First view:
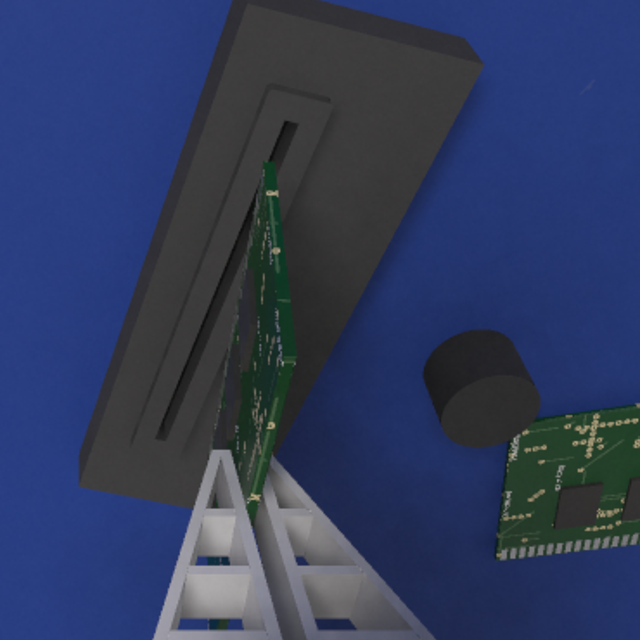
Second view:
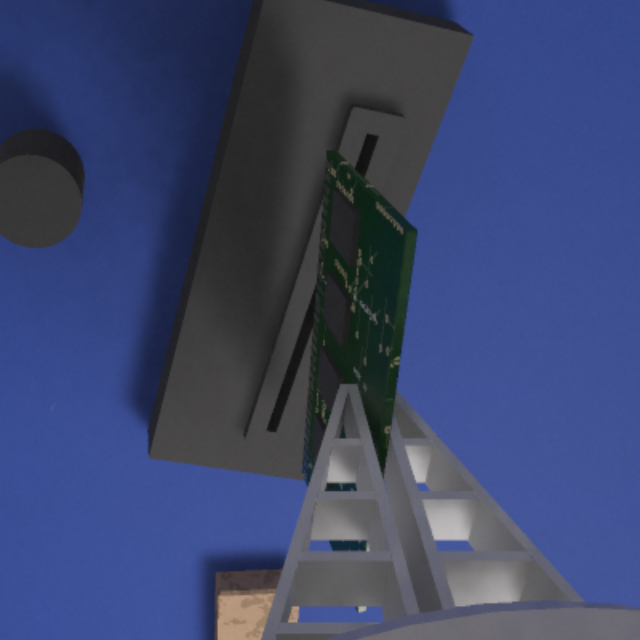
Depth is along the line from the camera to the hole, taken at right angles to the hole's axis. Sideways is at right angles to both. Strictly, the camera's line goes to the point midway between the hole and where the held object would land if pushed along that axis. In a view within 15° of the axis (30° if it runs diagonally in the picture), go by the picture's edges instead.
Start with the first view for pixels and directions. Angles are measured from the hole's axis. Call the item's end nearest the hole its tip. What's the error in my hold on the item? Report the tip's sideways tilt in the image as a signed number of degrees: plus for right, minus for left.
4°

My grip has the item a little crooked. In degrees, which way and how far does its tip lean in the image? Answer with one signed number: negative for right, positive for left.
-4°

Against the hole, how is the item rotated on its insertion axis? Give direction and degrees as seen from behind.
Anticlockwise 12°

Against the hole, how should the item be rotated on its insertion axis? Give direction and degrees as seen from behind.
Clockwise 12°

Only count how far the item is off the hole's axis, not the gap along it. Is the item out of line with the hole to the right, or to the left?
right

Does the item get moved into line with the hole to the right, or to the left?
left

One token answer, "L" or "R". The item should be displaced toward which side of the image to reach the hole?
L

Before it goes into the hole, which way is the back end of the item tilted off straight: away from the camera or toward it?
The back end is tilted 4° away from the camera.

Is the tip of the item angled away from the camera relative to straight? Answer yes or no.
no

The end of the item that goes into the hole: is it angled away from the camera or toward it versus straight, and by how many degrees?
Toward the camera, 4°
